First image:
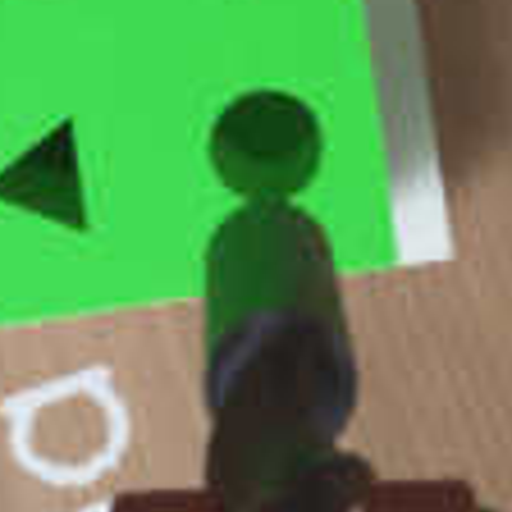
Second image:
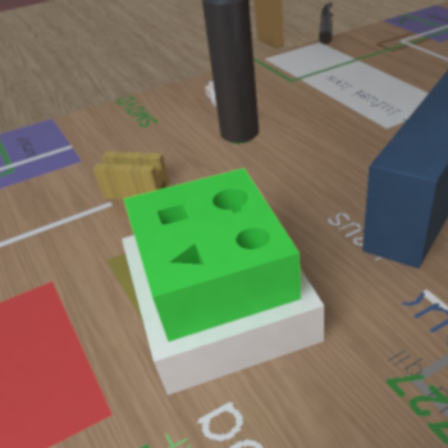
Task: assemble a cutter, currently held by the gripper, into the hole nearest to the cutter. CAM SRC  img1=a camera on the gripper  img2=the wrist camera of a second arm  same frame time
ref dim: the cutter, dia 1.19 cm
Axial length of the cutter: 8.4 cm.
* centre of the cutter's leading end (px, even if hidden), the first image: [268, 261]
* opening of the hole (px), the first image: [266, 146]
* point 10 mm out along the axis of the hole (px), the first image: [266, 168]
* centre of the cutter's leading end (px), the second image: [240, 136]
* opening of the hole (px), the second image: [252, 238]
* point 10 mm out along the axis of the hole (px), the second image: [249, 216]
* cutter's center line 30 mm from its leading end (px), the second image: [228, 27]
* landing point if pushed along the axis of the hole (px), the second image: [253, 240]
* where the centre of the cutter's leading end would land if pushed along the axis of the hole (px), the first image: [266, 159]
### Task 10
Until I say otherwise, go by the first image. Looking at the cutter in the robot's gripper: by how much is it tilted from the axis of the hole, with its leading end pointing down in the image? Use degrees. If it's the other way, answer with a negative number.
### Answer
1
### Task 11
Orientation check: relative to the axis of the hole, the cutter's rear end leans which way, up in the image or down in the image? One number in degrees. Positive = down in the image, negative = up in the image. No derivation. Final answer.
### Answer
-1
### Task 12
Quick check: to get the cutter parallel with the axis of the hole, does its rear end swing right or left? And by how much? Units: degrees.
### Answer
left, 1°
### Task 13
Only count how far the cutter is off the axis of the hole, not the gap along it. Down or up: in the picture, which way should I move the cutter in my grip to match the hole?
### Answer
up
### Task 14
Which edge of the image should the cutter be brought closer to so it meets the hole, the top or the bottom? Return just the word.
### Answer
top
